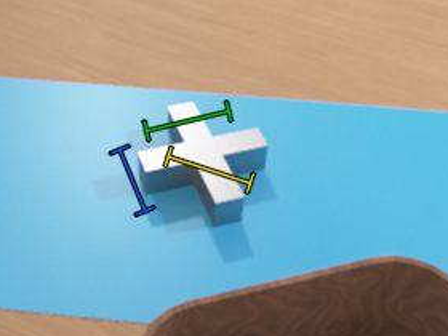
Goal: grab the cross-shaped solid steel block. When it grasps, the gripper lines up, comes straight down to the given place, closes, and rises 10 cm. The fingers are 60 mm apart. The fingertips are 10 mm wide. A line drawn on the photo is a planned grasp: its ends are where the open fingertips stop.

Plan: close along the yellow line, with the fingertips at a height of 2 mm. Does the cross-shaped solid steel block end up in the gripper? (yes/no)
yes
